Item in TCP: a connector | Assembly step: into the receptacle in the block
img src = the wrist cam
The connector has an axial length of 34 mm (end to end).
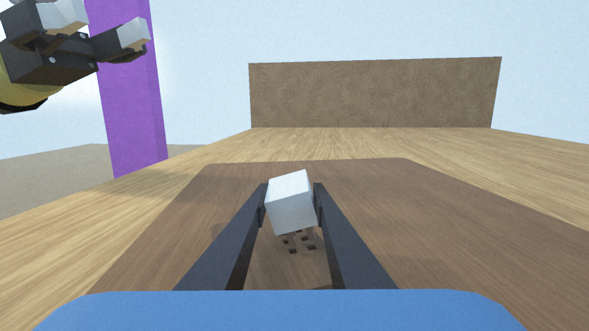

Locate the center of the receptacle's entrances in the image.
(296, 239)
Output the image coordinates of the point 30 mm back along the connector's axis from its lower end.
(288, 189)
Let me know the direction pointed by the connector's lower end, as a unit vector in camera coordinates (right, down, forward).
[0.28, 0.92, 0.28]
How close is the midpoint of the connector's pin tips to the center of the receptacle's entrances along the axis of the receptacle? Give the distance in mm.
8.1 mm
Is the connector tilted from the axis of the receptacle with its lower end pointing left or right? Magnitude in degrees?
right, 16°
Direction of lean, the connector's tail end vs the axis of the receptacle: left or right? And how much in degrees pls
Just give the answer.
left, 16°
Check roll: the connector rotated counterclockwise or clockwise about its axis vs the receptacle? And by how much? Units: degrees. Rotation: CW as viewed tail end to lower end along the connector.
clockwise, 18°
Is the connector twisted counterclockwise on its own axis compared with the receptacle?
no
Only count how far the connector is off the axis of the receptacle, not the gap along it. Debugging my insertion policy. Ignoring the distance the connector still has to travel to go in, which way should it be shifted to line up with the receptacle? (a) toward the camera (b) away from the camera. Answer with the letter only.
b
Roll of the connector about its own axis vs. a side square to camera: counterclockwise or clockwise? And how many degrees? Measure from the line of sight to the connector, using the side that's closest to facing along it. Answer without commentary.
clockwise, 7°
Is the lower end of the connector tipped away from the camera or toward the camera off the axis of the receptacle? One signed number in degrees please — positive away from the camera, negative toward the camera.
+4
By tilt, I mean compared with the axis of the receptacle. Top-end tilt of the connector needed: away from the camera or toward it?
The top end needs tilting 4° away from the camera.
